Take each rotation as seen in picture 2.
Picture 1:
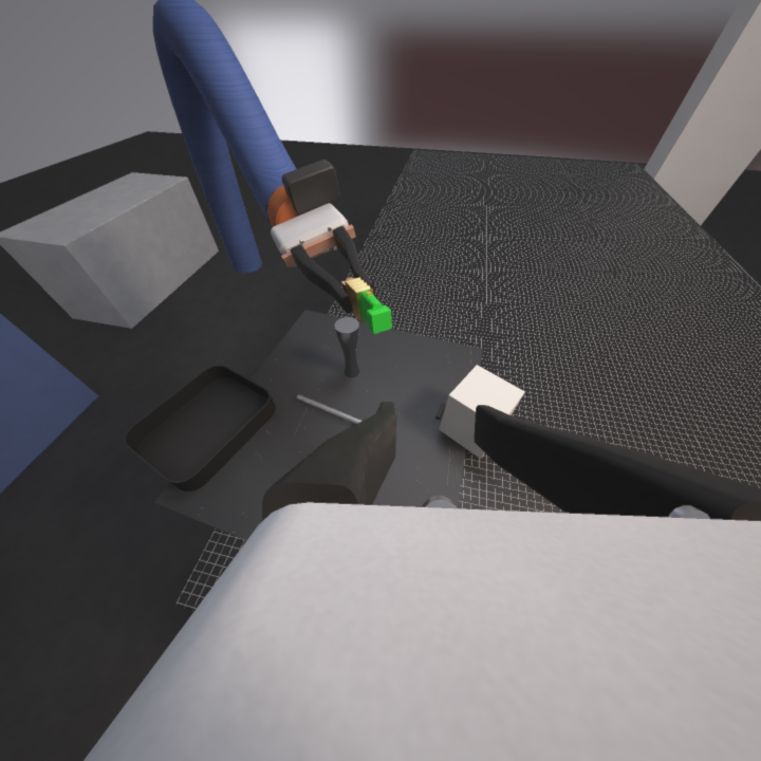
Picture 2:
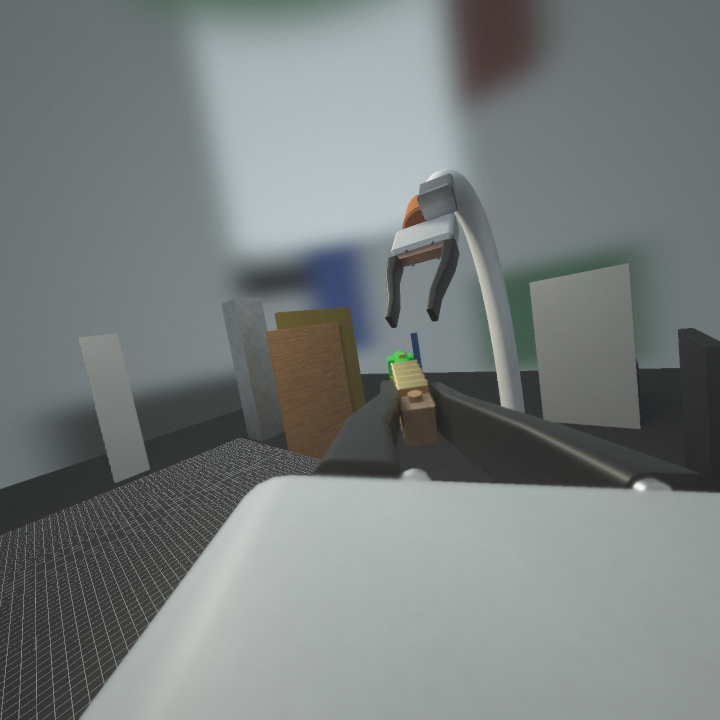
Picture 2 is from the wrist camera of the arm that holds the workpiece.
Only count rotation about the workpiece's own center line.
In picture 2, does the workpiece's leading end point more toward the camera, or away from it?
away
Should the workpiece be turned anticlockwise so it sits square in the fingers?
no
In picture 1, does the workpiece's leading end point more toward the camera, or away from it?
toward
